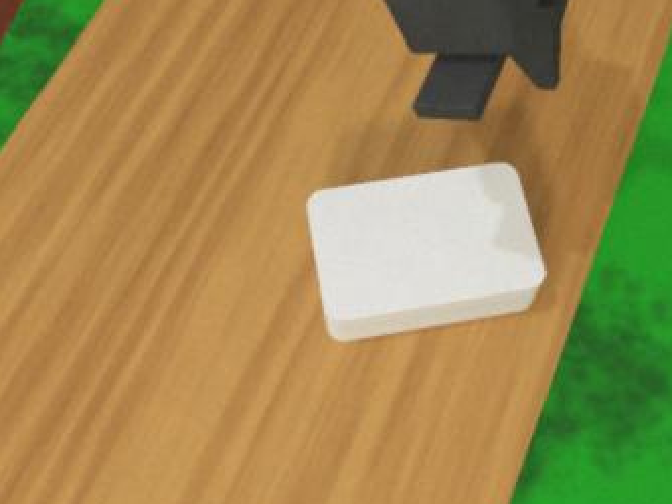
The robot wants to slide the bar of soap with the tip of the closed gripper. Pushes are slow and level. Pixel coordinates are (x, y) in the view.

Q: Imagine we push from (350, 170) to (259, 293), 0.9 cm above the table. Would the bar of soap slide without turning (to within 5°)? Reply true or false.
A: false
